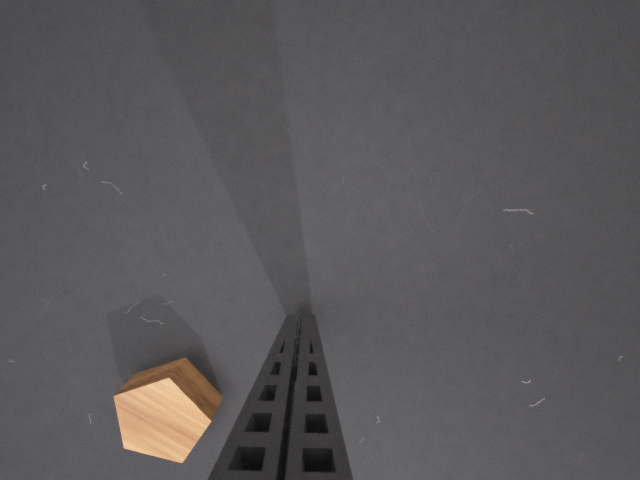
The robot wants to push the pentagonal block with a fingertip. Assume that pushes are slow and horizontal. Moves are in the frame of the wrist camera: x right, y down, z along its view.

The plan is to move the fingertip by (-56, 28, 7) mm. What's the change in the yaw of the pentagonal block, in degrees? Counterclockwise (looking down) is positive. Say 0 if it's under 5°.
20

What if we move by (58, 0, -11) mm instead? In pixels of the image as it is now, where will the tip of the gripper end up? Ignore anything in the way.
(465, 332)

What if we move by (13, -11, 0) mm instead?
(334, 295)

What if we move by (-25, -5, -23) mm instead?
(216, 327)

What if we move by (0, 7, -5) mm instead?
(300, 346)

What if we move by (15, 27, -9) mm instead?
(340, 405)
